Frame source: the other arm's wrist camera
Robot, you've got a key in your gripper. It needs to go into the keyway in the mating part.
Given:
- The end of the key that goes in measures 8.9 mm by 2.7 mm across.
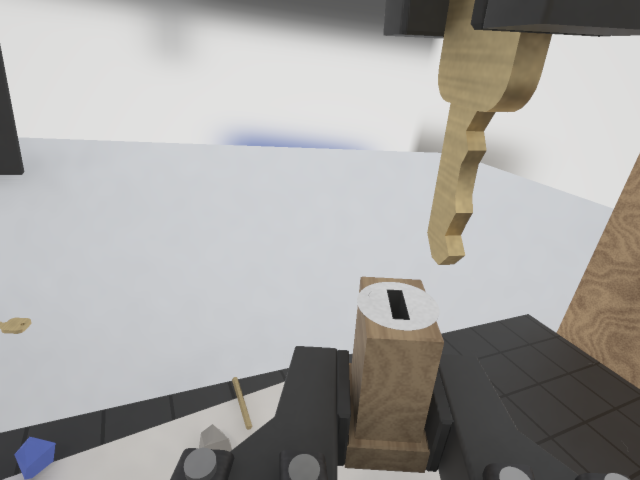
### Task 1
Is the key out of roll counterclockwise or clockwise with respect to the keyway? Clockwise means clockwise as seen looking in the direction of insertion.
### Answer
Counterclockwise
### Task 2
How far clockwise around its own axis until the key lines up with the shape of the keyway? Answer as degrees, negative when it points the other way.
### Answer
11
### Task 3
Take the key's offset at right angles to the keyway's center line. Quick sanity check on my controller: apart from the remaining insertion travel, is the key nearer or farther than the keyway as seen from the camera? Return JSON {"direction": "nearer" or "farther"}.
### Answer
{"direction": "nearer"}
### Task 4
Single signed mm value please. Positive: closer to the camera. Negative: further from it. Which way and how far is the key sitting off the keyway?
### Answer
1.6
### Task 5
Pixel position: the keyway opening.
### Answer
(397, 304)
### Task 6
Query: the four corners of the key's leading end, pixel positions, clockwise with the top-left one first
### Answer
(431, 257), (446, 256), (454, 264), (438, 265)
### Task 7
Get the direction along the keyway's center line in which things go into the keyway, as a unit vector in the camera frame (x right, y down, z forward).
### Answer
[-0.04, 0.90, 0.44]
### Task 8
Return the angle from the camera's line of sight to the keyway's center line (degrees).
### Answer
56
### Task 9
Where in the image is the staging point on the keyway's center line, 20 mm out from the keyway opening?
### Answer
(413, 201)
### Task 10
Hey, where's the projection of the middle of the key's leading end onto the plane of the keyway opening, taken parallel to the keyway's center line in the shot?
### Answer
(431, 316)
